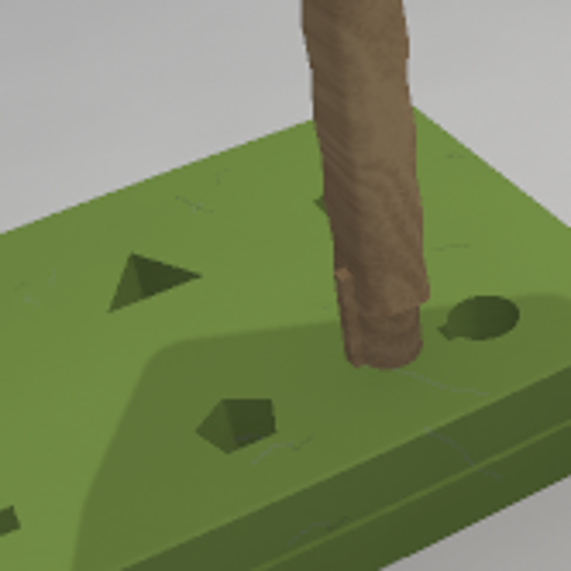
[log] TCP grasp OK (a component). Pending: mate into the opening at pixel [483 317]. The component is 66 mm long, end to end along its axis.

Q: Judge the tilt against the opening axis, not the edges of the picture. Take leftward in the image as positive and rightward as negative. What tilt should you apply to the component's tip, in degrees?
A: -3°
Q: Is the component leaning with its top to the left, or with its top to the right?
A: Top to the right
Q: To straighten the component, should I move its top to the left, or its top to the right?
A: Top to the left
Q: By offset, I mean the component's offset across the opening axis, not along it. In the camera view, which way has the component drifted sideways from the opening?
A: To the left
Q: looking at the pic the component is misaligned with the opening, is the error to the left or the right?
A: to the left
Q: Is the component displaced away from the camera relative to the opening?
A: No
